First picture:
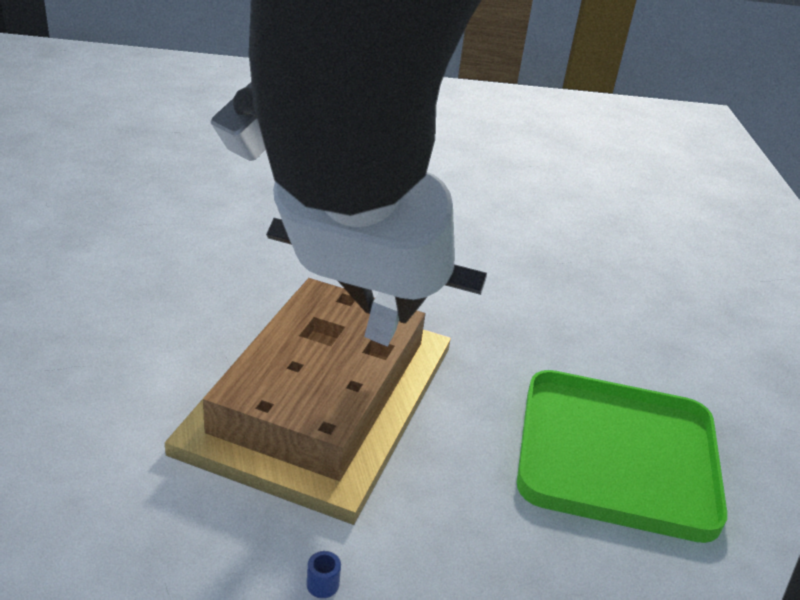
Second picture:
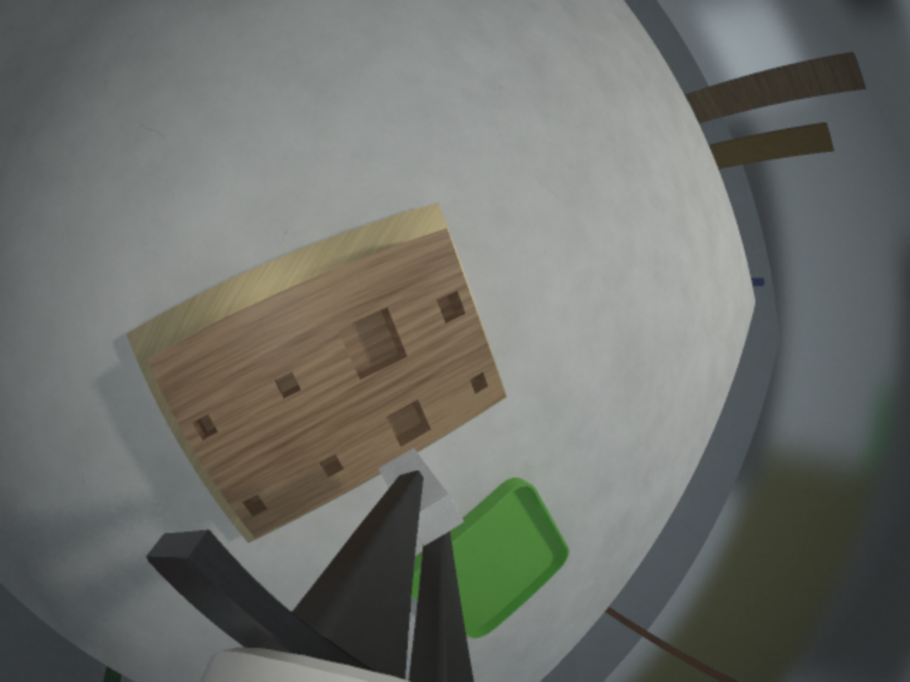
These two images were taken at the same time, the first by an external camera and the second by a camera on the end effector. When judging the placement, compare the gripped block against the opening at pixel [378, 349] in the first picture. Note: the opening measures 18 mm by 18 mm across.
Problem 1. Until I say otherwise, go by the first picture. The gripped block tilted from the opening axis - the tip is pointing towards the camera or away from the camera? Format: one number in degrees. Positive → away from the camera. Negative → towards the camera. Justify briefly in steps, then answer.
Tip at (380, 333)
30 mm back along its center line: (389, 301)
If it were straight, that would be at (384, 297)
The difference has a component of 3.4 px towards the camera
At about 0.91 px/mm, that's 3.4 / 0.91 = 3.7 mm
Its tail end leans asin(3.7 / 30) = 7° that way, so its tip points away from the camera
Answer: 7
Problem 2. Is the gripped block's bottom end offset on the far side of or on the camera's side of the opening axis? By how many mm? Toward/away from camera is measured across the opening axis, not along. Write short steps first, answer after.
The first picture: tip at (380, 333), opening at (378, 349)
The second picture: tip at (404, 471), opening at (409, 423)
Let g be the gap along the axis, d the offset away from the first picture's camera, and s the offset to the right in the first picture
s ≈ 0.0 mm
In the first picture it looks 10.3 mm out along the axis: 0.78 g + 0.63 d = 10.3
In the second picture it looks 17.7 mm across the axis (down is positive): -0.99 d + 0.12 s = 17.7
Solving: g = 27.6 mm, d = -17.9 mm
Answer: 17.9 mm to the camera's side
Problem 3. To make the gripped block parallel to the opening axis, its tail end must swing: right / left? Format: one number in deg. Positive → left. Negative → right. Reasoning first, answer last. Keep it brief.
Tip at (380, 333)
30 mm back along its center line: (389, 301)
If it were straight, that would be at (384, 297)
The difference has a component of 5.3 px right
At about 1.56 px/mm, that's 5.3 / 1.56 = 3.4 mm
Its tail end leans asin(3.4 / 30) = 7° that way, so its tip points left
Answer: 7
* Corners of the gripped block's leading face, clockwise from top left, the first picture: (373, 321), (396, 330), (387, 346), (364, 337)
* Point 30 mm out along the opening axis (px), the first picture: (382, 315)
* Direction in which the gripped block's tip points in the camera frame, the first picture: [-0.21, 0.71, 0.67]
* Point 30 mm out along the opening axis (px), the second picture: (435, 443)
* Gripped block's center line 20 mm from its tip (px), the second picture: (422, 500)
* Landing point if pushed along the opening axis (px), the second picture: (383, 449)
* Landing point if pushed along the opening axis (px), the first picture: (376, 365)
